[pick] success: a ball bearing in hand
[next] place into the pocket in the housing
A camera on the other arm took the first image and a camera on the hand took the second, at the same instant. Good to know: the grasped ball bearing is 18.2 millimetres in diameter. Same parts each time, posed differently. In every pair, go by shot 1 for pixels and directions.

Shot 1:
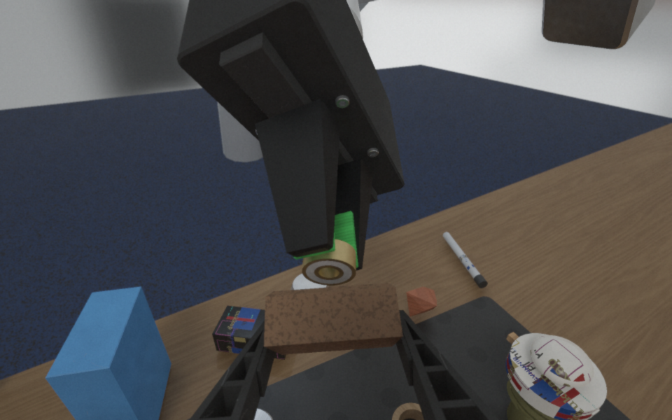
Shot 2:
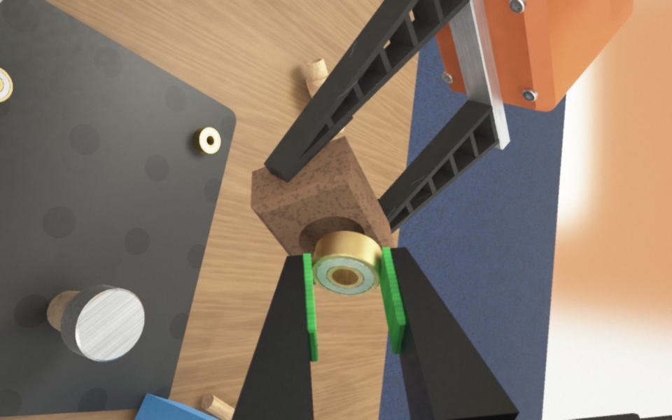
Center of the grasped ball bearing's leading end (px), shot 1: (328, 272)
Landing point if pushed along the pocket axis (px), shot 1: (330, 293)
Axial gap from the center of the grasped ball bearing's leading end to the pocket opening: 0.7 cm

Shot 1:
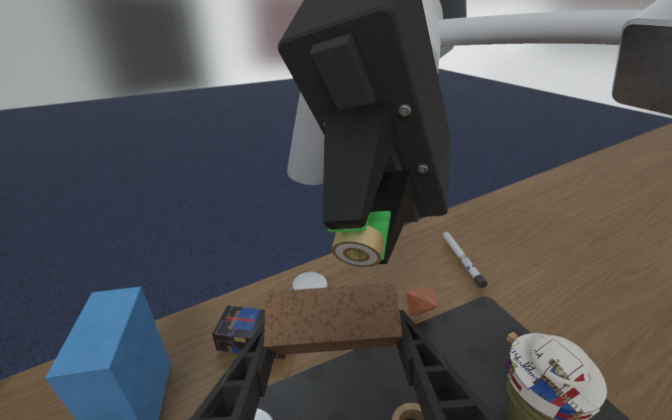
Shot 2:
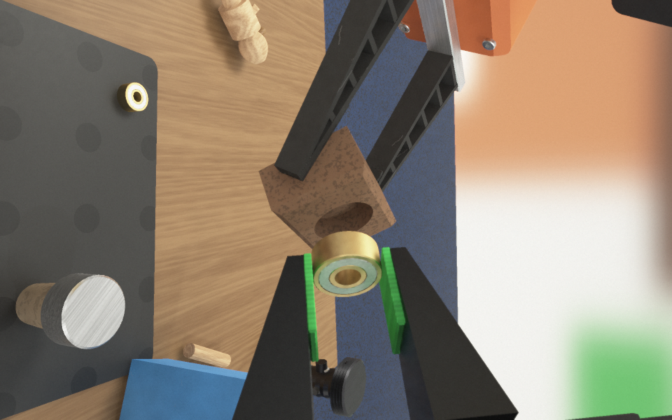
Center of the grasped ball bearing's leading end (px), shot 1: (356, 254)
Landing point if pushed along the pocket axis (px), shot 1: (360, 295)
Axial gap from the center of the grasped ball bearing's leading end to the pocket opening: 1.5 cm

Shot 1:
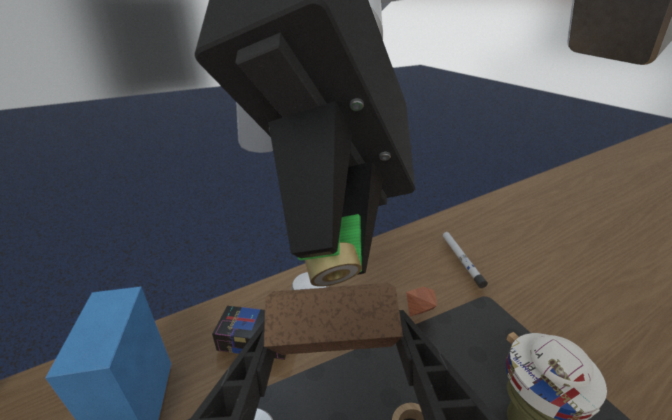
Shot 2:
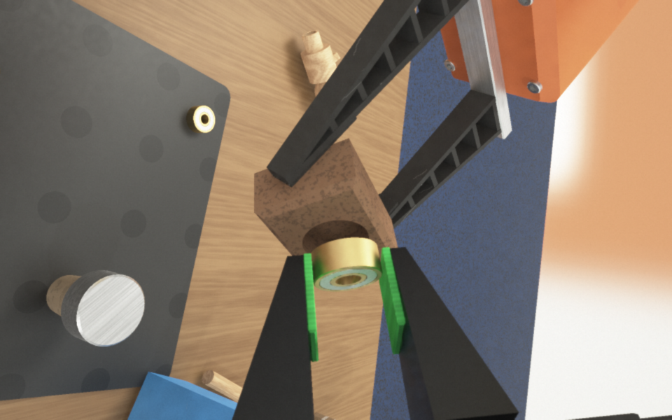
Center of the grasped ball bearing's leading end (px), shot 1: (336, 275)
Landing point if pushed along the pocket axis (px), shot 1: (337, 293)
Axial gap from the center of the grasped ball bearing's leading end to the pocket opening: 0.6 cm
